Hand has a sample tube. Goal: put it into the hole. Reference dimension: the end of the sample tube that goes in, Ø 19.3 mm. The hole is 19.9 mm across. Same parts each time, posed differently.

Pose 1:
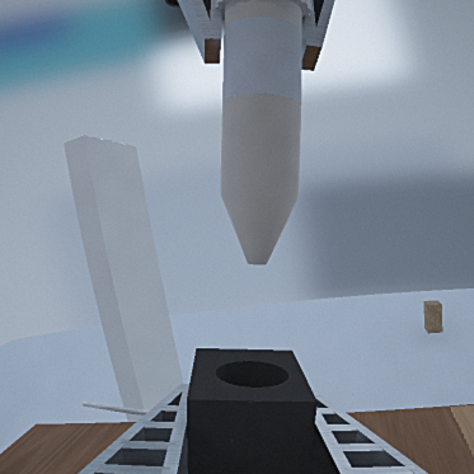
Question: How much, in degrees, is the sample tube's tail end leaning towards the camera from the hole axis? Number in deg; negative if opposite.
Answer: 0
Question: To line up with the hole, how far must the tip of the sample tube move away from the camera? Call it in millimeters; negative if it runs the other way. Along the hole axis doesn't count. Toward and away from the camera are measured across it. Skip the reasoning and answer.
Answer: 0.0
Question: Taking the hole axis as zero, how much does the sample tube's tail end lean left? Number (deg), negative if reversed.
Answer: 0

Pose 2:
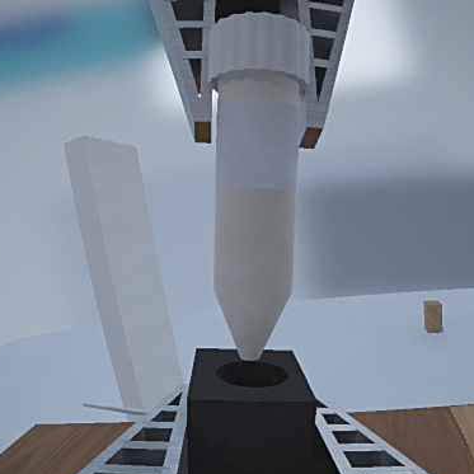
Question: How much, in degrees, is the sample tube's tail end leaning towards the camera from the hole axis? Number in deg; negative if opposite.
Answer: -2
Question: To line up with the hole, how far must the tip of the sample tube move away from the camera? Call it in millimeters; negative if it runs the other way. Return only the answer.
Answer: 5.4
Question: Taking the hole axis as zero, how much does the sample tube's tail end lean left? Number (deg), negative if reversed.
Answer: 0

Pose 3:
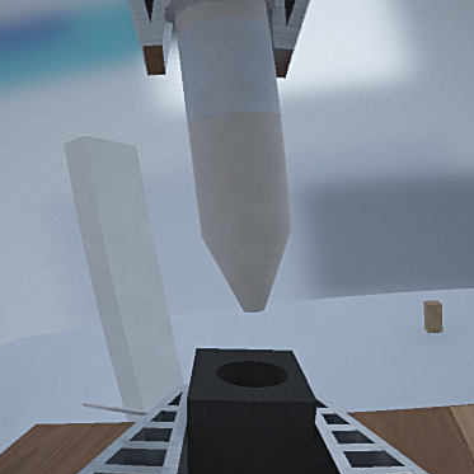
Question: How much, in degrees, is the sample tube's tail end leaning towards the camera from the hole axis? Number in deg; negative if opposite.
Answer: 2
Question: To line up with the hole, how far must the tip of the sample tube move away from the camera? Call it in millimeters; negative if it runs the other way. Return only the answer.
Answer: 15.6
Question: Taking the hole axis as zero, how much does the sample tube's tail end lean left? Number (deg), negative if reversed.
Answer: 7

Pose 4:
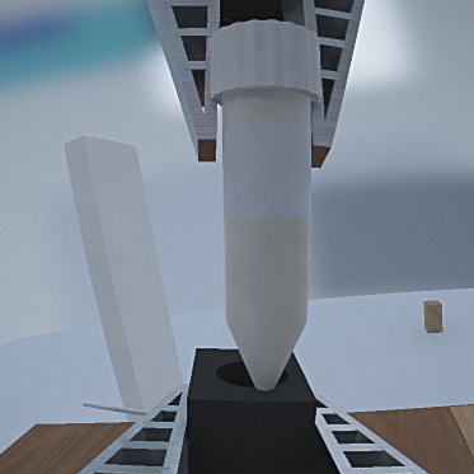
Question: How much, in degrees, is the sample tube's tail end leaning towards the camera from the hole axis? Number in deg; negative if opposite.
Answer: 2
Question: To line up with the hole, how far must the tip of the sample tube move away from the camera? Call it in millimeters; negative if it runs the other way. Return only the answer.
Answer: 9.6
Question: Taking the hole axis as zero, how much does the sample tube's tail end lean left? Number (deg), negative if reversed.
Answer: 2

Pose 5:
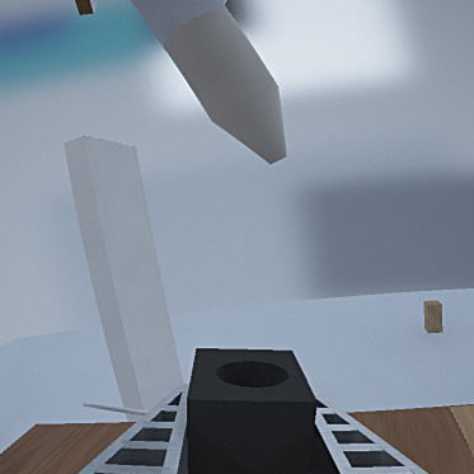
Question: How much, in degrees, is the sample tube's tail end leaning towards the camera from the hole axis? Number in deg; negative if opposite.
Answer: 7
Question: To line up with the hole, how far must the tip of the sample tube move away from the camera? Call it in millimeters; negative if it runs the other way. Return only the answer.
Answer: -3.7
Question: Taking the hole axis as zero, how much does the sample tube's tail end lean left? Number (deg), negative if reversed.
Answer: 31

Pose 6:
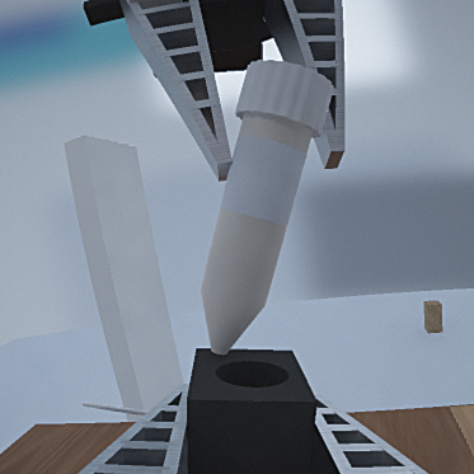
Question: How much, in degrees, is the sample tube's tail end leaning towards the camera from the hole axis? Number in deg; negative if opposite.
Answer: 2
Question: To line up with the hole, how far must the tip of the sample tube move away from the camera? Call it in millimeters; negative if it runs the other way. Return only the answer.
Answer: -13.8
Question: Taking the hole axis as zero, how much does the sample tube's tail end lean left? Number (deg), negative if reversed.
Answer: -12

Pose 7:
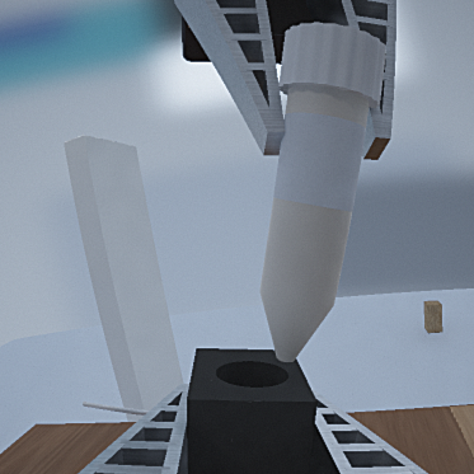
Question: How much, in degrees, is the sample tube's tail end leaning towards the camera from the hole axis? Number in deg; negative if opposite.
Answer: 4
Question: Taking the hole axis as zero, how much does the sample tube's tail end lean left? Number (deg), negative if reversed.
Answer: -6

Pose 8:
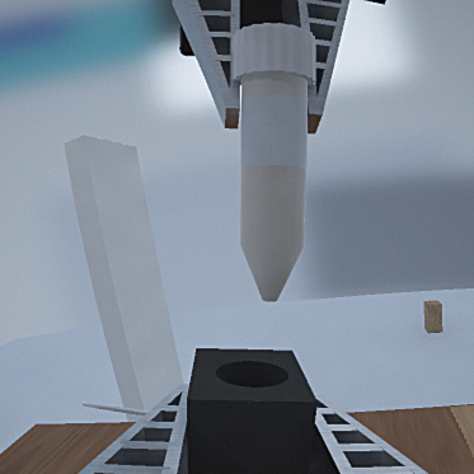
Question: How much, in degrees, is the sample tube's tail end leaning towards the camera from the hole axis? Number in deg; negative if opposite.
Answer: 3
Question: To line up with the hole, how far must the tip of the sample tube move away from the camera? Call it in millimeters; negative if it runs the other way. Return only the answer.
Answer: -24.2
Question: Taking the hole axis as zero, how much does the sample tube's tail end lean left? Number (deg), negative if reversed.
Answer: 1
